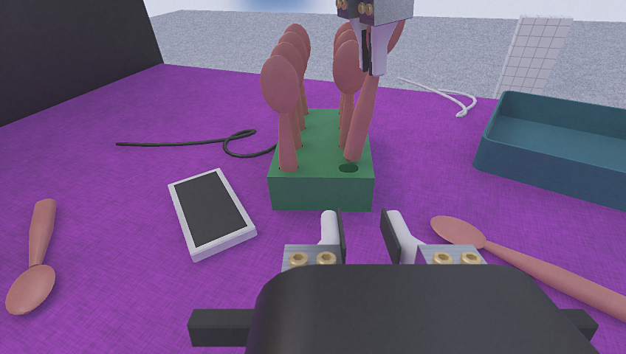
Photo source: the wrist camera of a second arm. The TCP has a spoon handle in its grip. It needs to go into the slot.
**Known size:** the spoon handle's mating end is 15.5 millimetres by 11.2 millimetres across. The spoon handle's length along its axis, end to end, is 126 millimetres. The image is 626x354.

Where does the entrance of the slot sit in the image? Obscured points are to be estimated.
[348, 168]
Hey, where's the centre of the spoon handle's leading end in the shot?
[350, 159]
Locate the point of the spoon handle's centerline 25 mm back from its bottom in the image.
[357, 134]
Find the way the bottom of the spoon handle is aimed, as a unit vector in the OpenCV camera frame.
[-0.14, 0.78, 0.60]
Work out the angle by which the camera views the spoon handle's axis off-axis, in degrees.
57
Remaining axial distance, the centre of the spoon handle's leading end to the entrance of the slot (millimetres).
2.3 mm
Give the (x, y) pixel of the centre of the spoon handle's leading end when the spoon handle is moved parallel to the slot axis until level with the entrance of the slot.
[350, 162]
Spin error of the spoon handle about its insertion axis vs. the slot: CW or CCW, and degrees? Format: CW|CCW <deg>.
CCW 25
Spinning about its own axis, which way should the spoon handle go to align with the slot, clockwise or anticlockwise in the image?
It should go clockwise.
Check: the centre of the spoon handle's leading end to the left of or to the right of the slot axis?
Right
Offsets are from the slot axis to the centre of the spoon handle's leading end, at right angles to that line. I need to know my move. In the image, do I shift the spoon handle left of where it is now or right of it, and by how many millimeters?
Left of it, 1.8 mm
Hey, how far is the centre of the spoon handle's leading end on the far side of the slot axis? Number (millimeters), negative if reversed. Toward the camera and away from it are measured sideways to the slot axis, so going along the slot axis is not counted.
9.0
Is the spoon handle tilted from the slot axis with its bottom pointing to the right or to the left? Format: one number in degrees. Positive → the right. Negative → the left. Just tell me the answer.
-10
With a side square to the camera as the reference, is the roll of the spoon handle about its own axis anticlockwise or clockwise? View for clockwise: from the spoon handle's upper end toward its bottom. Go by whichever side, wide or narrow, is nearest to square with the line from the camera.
Anticlockwise
